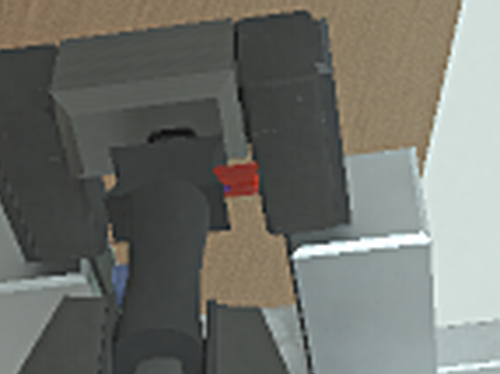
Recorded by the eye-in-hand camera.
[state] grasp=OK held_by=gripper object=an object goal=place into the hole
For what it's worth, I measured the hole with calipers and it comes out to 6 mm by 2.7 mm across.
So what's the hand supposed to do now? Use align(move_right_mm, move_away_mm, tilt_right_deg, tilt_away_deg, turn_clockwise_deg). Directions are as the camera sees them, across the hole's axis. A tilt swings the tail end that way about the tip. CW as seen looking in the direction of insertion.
align(0.0, 0.0, 0, 0, 0)
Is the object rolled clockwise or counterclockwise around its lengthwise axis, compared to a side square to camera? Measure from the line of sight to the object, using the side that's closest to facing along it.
Counterclockwise
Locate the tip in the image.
[171, 143]
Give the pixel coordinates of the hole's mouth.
[171, 139]
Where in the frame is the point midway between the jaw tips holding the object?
[160, 327]
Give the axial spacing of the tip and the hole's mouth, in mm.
0.9 mm
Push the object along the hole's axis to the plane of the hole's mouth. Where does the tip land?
[172, 139]
